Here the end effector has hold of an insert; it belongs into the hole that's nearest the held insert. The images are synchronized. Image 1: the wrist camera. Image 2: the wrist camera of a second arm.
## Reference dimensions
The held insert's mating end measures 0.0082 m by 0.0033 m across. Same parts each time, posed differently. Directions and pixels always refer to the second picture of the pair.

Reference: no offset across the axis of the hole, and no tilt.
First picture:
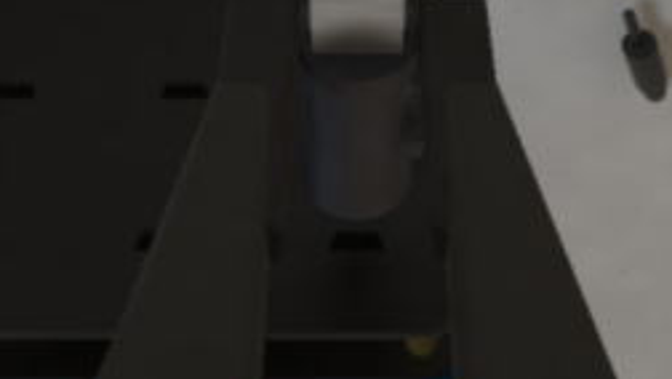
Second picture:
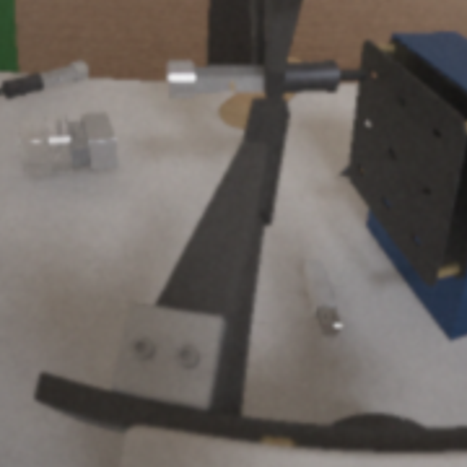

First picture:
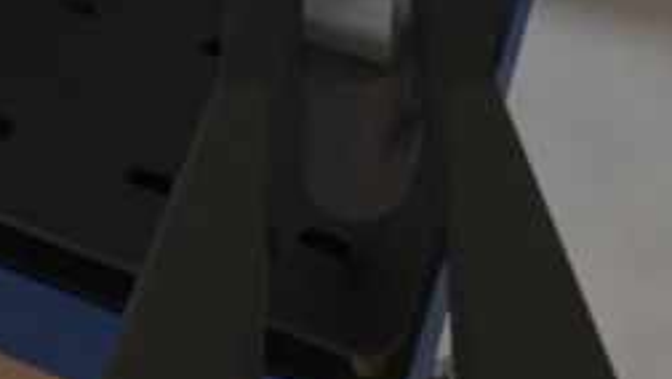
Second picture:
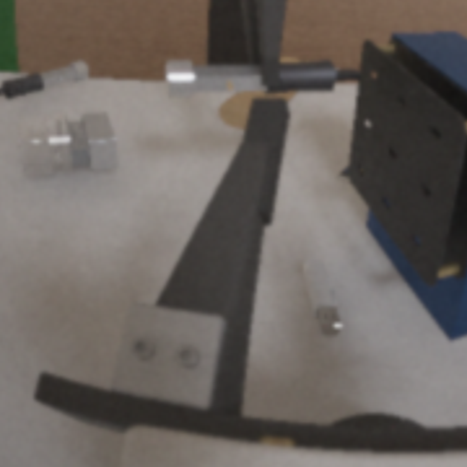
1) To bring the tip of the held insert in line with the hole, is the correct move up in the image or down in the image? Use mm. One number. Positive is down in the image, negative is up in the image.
0.2
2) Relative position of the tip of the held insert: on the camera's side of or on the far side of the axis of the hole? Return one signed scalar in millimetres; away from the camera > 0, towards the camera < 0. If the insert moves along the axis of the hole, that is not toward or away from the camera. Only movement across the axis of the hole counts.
5.0
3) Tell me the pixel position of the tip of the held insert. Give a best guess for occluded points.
[357, 74]
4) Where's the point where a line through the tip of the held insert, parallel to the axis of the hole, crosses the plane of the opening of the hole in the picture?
[367, 74]

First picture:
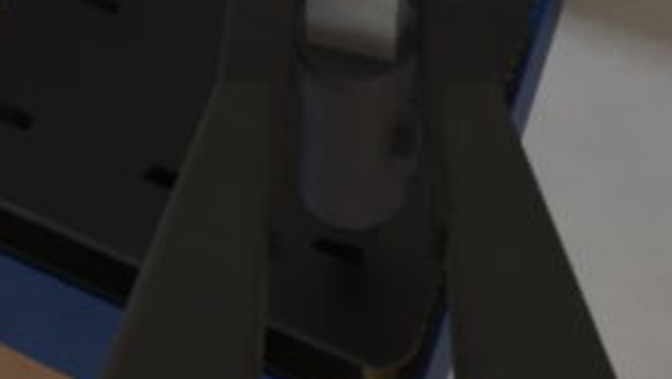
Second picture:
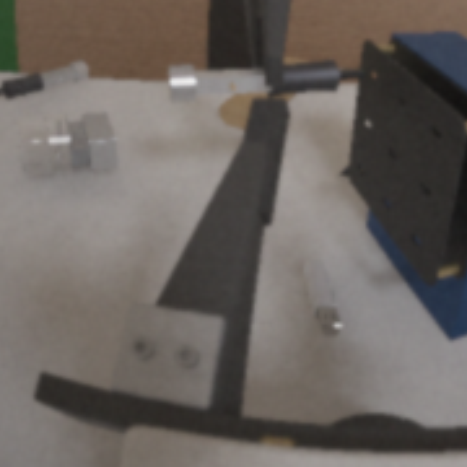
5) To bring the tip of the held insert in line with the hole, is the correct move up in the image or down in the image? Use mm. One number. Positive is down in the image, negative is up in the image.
0.7
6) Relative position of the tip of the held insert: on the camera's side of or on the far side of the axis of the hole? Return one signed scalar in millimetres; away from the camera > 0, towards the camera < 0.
1.8
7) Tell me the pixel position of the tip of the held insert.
[361, 73]
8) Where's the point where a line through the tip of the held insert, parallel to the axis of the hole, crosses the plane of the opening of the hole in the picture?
[370, 73]

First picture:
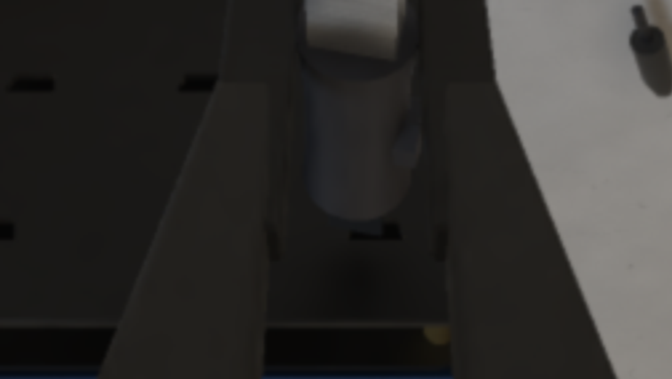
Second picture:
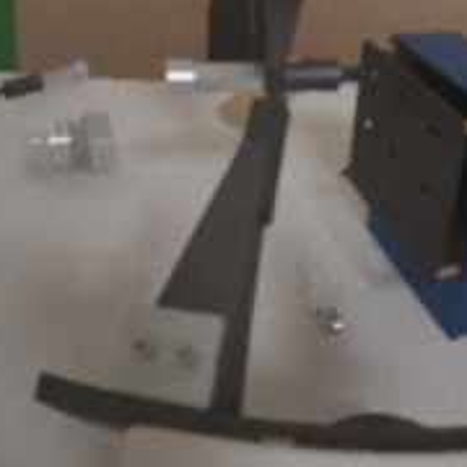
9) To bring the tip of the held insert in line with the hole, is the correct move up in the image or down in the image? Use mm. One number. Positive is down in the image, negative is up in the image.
0.6
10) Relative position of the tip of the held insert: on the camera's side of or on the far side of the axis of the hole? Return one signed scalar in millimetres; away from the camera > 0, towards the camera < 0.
-3.4
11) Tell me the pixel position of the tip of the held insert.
[363, 73]
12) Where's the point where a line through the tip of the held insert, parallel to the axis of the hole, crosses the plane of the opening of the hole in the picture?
[375, 72]

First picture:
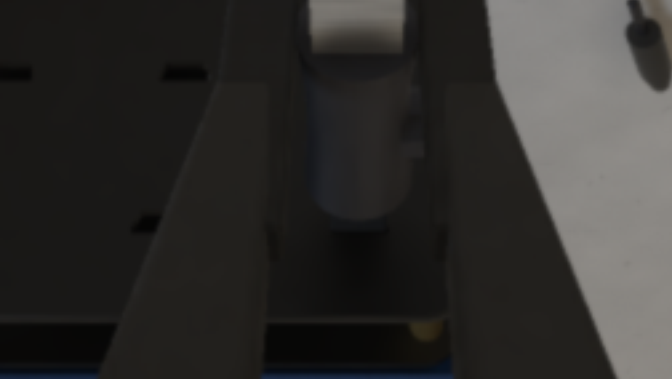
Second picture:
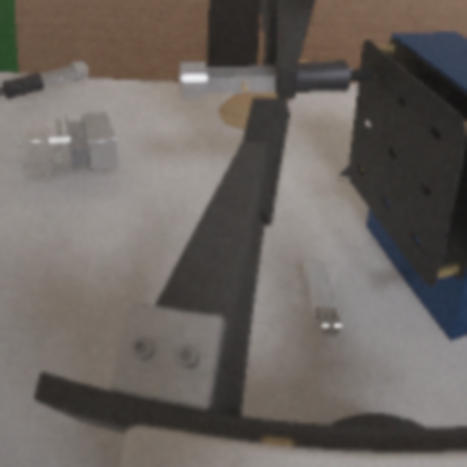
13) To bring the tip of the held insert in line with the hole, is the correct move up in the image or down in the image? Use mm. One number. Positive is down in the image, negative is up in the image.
-0.1
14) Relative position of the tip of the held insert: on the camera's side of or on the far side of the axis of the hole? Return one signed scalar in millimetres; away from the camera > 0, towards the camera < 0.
-0.2
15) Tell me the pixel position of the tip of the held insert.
[372, 74]
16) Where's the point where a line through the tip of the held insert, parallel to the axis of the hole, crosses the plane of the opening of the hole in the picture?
[372, 74]

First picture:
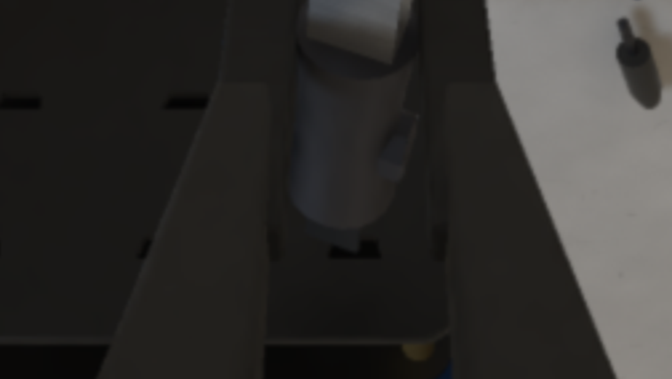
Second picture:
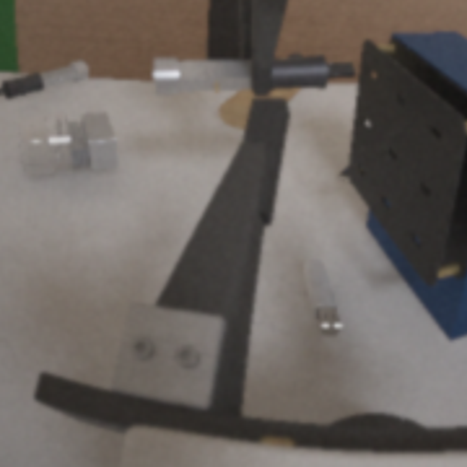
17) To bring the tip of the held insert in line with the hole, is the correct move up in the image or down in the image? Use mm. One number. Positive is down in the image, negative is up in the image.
2.3
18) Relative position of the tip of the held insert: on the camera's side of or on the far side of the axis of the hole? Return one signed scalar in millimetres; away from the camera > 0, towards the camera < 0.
-4.2
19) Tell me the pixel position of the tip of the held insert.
[353, 70]
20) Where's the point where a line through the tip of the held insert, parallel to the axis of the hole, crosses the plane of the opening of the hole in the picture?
[375, 69]
